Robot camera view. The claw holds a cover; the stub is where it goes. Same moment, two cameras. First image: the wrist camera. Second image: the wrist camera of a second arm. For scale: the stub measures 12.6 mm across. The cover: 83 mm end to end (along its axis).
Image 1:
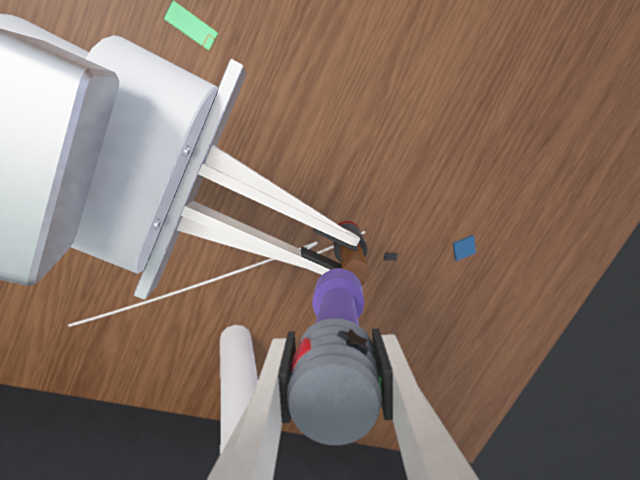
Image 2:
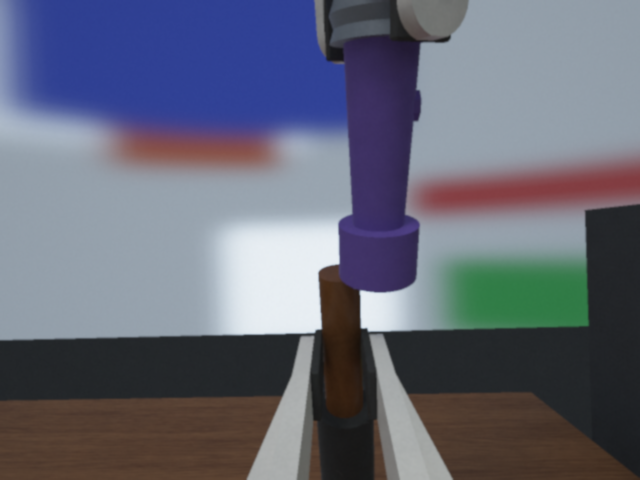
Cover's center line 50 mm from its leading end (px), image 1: (336, 341)
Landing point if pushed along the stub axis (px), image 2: (377, 276)
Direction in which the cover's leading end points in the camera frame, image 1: [0.06, -0.19, 0.98]
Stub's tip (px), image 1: (356, 273)
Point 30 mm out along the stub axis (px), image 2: (334, 170)
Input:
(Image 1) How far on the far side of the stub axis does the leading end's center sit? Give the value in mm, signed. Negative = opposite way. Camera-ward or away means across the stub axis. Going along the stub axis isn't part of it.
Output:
+7
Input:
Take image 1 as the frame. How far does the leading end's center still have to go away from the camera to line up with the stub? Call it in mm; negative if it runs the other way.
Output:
-7
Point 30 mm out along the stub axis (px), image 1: (361, 296)
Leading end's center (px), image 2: (377, 274)
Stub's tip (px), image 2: (338, 272)
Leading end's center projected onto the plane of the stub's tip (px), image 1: (338, 290)
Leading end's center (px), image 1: (338, 290)
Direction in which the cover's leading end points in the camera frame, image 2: [0.04, 0.93, 0.36]
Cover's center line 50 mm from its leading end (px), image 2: (380, 83)
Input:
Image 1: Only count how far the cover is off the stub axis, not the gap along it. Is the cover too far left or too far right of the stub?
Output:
left
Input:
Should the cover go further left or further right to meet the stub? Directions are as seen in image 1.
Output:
right
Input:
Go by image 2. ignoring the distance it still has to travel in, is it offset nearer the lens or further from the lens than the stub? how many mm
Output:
nearer the lens, 3 mm
